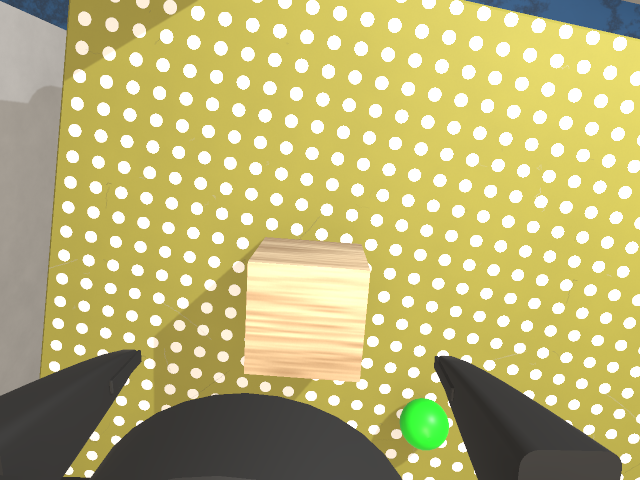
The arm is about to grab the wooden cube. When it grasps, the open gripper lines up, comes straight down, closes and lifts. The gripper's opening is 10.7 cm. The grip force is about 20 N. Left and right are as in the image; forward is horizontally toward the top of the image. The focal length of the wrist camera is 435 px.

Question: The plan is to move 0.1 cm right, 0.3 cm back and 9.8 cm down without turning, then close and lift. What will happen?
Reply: It's held firmly, and lifts cleanly.
